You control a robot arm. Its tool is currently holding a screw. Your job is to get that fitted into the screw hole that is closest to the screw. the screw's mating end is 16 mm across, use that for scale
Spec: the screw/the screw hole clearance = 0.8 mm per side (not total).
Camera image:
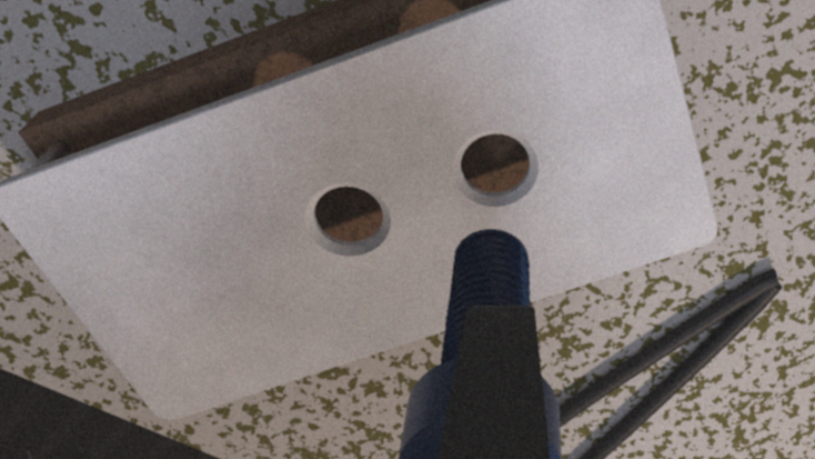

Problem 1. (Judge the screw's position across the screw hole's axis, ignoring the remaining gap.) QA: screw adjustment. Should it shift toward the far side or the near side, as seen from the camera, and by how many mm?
Far side, 1.5 mm

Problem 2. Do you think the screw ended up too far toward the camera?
Yes

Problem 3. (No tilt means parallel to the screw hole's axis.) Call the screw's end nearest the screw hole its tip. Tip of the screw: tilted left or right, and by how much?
Right by 5°

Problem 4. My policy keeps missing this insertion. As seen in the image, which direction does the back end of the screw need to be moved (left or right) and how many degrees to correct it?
Right, 5 degrees

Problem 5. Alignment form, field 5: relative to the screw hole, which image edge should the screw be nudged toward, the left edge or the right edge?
Right edge

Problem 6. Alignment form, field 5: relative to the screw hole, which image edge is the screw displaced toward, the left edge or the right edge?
Left edge
